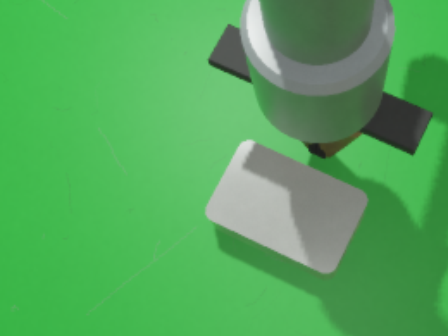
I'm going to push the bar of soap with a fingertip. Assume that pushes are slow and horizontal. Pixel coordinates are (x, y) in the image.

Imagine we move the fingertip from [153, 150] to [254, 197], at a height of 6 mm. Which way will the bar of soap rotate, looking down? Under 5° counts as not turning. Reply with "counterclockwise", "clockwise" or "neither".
neither
